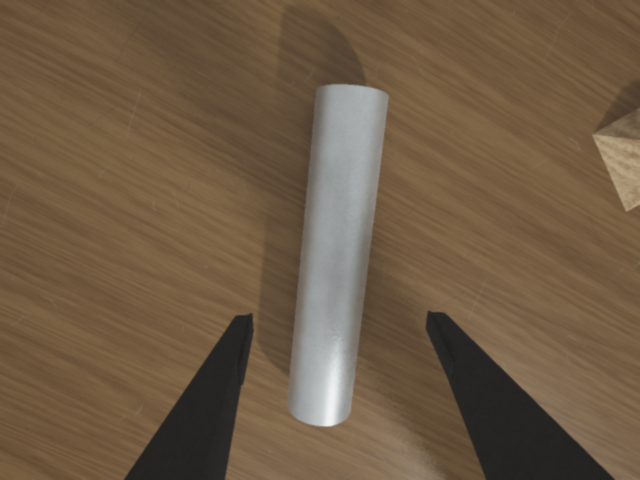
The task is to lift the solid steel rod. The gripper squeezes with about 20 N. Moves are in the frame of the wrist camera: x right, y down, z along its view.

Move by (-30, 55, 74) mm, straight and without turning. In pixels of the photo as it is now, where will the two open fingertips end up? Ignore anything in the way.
(220, 396) and (332, 394)

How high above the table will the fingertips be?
55 mm

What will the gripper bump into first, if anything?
Nothing

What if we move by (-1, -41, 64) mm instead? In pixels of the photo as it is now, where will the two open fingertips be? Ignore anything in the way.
(273, 213) and (390, 212)

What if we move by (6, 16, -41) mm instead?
(251, 427) and (499, 422)

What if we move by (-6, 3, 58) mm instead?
(261, 303) and (382, 301)

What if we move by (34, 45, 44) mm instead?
(346, 403) and (476, 400)

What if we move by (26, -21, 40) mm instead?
(326, 254) and (459, 253)

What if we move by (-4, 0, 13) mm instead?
(248, 314) and (406, 312)

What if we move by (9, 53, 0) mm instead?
(279, 478) and (452, 473)

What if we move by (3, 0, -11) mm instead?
(255, 329) and (443, 326)
